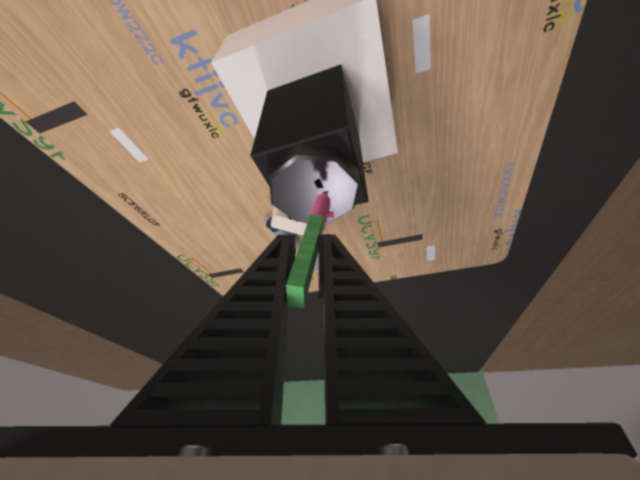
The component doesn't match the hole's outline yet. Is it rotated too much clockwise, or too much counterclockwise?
It's rotated too much clockwise.
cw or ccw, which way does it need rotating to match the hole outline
ccw
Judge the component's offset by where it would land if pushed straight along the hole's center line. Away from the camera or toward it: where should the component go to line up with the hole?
Toward it
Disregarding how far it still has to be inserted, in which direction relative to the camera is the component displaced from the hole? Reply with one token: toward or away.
away
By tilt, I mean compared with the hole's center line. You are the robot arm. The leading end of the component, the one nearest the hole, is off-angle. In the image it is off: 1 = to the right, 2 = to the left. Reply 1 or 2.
1
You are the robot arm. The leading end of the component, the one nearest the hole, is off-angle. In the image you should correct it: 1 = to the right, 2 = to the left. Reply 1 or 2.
2
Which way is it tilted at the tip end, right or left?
right
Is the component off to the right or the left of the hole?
It's off to the right.
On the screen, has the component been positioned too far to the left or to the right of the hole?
It has been positioned too far to the right.
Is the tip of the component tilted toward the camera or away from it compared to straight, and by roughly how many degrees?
Away from the camera, 12°
